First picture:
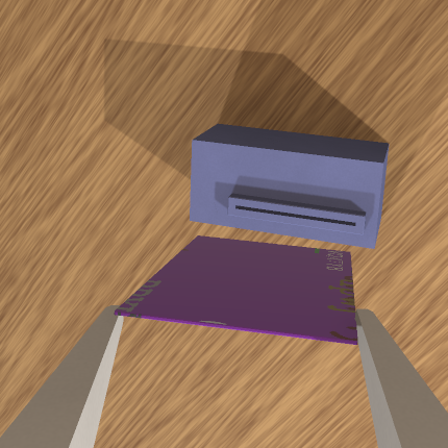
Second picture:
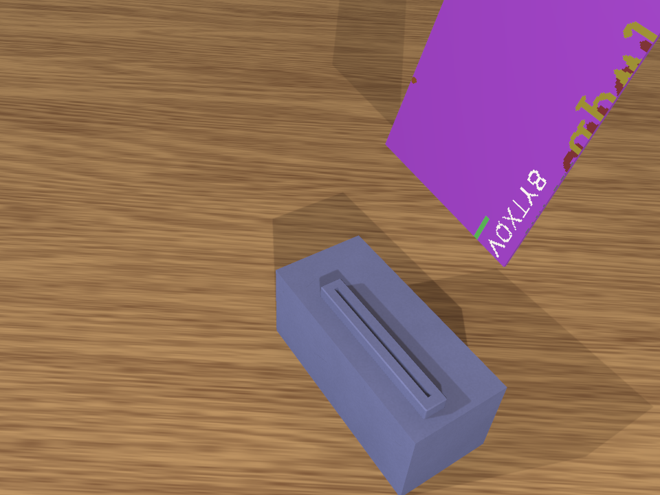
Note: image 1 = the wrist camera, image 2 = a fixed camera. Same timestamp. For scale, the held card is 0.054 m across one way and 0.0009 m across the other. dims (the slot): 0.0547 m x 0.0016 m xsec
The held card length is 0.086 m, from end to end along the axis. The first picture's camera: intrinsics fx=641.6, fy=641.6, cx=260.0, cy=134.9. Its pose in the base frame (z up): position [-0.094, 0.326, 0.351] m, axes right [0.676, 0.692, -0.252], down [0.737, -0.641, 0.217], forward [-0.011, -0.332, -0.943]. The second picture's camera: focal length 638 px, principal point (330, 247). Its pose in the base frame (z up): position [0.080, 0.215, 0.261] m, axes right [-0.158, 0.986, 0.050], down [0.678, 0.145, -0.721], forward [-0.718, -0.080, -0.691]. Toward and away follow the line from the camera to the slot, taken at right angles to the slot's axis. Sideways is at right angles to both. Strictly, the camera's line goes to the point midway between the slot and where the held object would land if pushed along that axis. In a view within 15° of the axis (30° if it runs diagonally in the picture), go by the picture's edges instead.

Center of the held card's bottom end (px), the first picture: (273, 244)
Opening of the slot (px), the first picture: (294, 215)
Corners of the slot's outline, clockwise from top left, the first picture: (237, 205), (354, 222), (354, 225), (236, 208)
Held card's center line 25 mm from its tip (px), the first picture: (265, 261)
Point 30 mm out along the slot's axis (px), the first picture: (279, 240)
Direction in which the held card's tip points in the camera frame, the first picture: [0.12, -0.04, 0.99]
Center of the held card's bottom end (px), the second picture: (440, 201)
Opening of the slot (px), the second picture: (379, 338)
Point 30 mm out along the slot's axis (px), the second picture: (389, 279)
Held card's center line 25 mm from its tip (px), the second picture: (478, 129)
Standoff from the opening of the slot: 60.0 mm
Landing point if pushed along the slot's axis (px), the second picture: (411, 333)
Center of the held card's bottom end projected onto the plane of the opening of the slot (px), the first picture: (305, 193)

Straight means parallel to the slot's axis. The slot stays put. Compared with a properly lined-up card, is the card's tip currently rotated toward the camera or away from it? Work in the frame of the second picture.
The tip is rotated 3° toward the camera.

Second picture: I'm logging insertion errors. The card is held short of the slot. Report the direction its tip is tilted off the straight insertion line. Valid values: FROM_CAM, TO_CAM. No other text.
TO_CAM

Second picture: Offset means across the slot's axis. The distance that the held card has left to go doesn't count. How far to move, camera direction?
5.2 mm toward the camera.

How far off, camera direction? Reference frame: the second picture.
5.2 mm too far from the camera.

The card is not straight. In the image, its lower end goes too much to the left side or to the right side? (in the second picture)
left
